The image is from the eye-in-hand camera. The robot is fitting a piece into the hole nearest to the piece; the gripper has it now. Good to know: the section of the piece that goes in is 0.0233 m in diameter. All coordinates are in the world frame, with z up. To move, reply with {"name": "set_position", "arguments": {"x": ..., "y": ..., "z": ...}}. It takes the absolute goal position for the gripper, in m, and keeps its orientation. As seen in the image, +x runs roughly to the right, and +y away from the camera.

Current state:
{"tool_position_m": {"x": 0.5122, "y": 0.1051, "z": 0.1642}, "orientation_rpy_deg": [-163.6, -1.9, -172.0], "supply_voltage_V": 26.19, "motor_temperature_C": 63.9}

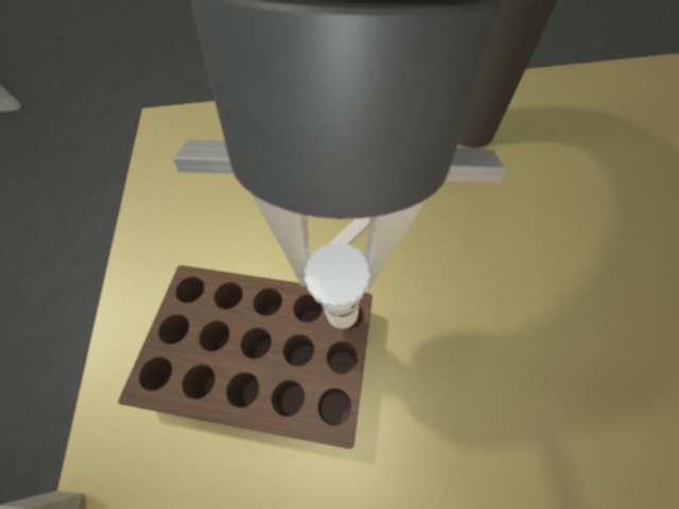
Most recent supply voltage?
26.19 V
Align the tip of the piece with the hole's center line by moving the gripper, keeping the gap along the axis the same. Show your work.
Now at {"x": 0.5122, "y": 0.1051, "z": 0.1642}
Move by {"x": 0.0040, "y": 0.0090, "z": 0.0000}
x: 0.5122 + 0.0040 = 0.5162
y: 0.1051 + 0.0090 = 0.1141
z: 0.1642 + 0.0000 = 0.1642
So: {"name": "set_position", "arguments": {"x": 0.5162, "y": 0.1141, "z": 0.1642}}
